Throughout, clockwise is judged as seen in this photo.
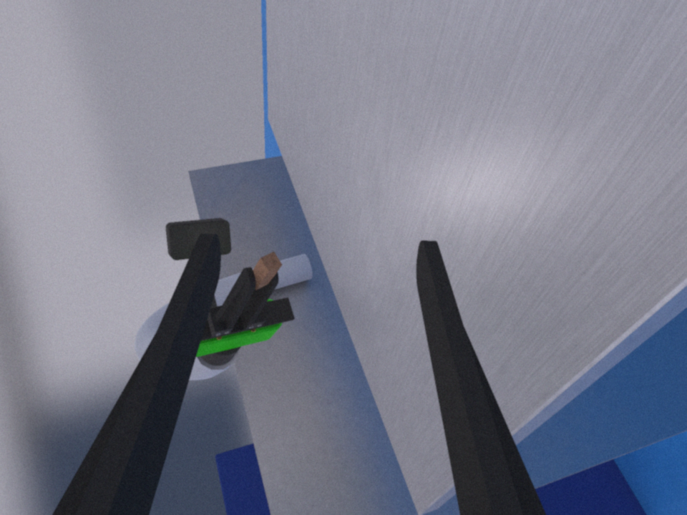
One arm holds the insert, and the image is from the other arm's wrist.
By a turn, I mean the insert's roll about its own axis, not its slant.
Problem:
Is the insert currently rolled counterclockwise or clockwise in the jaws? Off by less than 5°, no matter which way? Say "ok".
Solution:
Counterclockwise

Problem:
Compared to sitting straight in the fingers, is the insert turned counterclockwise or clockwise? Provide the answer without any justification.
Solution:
Counterclockwise
